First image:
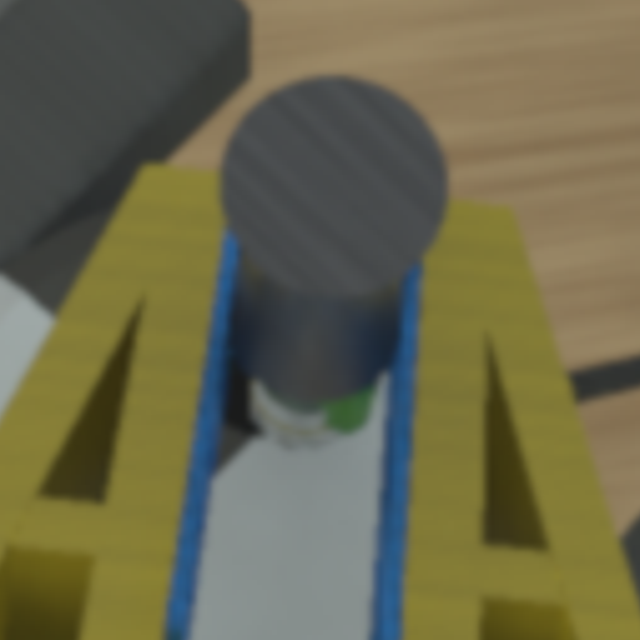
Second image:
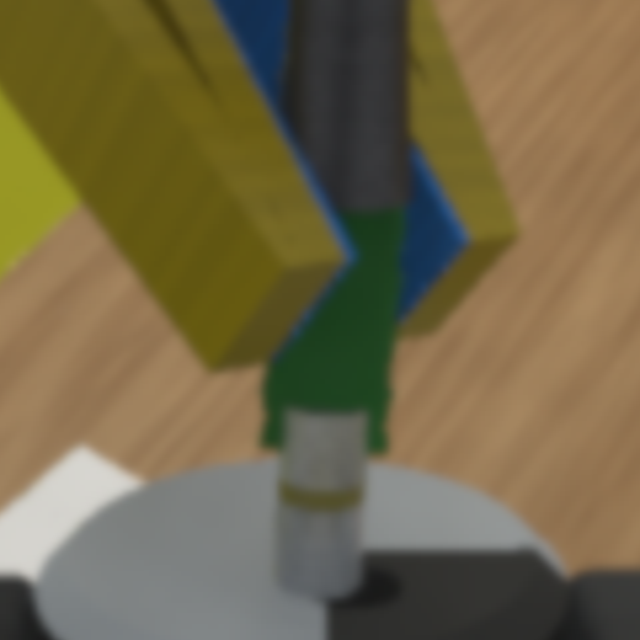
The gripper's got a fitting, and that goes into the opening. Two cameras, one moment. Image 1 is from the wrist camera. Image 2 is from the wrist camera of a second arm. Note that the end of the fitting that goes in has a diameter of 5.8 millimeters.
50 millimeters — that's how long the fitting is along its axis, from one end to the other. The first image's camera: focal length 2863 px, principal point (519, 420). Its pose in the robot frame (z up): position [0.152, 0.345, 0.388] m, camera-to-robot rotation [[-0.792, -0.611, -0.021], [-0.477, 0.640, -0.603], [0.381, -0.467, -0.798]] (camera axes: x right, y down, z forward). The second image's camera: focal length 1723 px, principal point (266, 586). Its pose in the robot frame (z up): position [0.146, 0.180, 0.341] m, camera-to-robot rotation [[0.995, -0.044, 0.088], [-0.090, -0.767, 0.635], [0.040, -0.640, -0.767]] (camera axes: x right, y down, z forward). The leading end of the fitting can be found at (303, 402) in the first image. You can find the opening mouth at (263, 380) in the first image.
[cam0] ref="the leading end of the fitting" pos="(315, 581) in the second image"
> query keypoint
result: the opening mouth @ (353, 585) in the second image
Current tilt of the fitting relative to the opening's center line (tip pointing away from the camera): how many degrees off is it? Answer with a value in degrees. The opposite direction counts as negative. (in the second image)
-1.9

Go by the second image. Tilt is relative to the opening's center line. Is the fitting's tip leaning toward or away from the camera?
It's leaning toward the camera.

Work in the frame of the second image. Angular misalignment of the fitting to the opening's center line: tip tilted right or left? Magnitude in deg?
left, 3.0°

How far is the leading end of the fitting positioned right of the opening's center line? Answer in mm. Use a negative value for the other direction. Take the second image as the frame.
-3

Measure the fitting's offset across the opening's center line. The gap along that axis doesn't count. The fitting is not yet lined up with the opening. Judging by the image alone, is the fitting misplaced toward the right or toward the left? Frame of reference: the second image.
Toward the left

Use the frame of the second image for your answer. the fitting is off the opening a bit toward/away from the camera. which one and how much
toward, 1 mm

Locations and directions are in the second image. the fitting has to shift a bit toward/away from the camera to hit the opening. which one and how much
away, 1 mm
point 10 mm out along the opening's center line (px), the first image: (276, 349)
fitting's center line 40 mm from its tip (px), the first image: (326, 240)
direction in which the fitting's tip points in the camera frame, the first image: [-0.10, 0.17, 0.98]
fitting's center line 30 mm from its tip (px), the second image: (343, 119)
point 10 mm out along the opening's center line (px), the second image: (355, 445)
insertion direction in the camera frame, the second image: [0.01, 0.90, 0.44]
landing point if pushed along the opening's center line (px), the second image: (315, 589)
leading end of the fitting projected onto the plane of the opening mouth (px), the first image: (302, 404)
